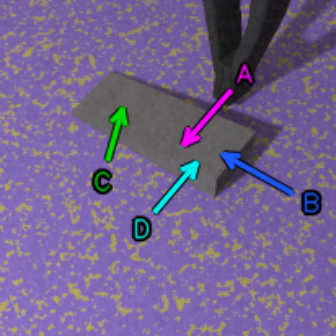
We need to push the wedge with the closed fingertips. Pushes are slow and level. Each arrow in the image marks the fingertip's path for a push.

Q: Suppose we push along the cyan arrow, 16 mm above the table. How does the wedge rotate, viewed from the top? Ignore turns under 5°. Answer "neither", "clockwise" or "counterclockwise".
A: counterclockwise
